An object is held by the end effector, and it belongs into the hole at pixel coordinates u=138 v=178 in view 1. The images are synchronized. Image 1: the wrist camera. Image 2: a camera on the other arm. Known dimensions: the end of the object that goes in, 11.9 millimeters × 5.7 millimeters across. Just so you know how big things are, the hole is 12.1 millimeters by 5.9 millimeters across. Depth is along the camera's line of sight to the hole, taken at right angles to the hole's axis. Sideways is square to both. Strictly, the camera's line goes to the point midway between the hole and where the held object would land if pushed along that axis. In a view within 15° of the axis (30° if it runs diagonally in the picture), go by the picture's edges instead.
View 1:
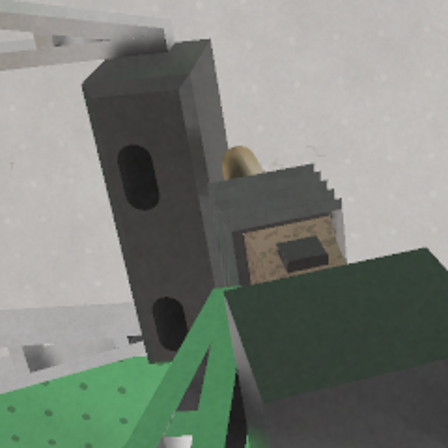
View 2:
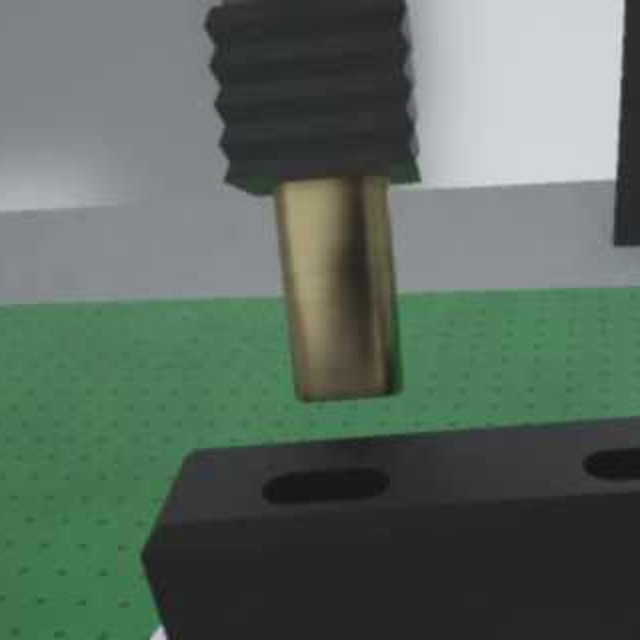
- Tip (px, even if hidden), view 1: (240, 178)
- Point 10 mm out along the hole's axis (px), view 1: (124, 203)
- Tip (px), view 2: (350, 396)
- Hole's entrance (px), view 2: (326, 485)
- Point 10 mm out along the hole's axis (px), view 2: (310, 384)
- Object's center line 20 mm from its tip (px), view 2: (331, 199)
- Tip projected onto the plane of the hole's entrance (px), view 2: (351, 405)
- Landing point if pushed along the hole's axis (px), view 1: (241, 176)

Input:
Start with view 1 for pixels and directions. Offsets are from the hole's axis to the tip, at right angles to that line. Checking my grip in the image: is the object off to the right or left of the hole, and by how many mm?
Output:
Right, 15.5 mm

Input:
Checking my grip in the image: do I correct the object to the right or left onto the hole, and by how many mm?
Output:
Left, 15.5 mm

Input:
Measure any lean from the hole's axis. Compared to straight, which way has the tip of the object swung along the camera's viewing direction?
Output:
Away from the camera

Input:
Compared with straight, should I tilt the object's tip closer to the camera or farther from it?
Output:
Closer to the camera.

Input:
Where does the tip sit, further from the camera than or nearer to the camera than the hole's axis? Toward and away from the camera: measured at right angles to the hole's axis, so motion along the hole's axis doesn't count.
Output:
Nearer

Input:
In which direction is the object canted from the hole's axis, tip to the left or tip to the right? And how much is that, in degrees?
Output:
14.9° left

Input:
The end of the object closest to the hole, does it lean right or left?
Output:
It leans left.

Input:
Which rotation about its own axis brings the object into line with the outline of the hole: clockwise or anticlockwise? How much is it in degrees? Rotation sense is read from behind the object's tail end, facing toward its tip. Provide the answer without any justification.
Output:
0.6° anticlockwise

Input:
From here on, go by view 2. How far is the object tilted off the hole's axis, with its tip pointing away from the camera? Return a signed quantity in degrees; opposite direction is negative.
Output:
-17.0

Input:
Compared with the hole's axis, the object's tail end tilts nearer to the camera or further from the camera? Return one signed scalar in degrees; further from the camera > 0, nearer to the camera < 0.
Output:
17.0

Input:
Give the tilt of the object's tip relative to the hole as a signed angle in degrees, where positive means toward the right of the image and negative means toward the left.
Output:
-2.7°
